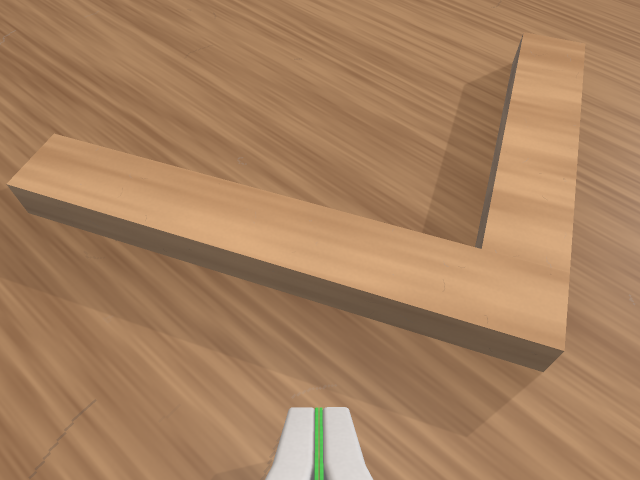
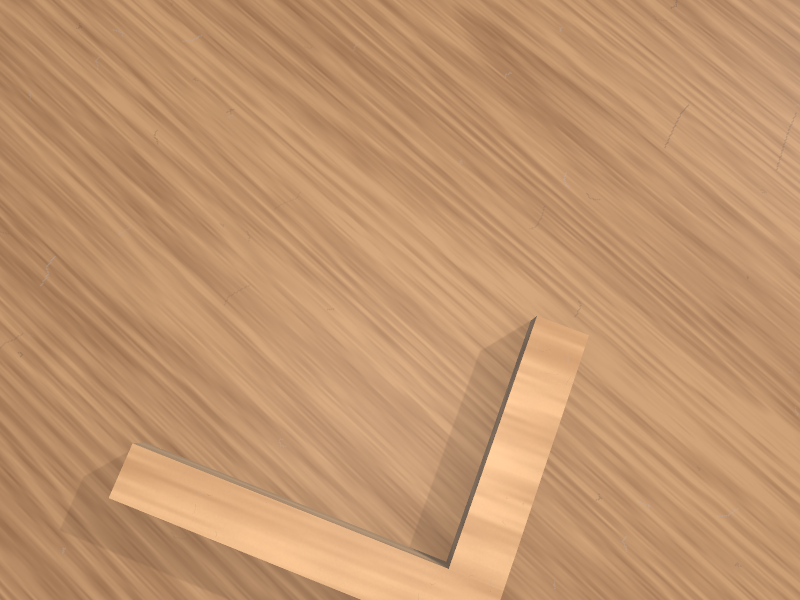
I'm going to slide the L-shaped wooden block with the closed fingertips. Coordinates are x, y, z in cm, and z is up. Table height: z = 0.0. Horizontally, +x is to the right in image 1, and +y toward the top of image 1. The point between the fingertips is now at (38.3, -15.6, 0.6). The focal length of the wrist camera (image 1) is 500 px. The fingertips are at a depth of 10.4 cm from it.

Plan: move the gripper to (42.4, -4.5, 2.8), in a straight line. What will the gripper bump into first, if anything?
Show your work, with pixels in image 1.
Path of the gripper's tip: (318, 427) to (457, 27)
Height above the table: 0.6 cm to 2.8 cm
After 2.8 cm, a finger hits the L-shaped wooden block at (388, 298).
Answer: The L-shaped wooden block
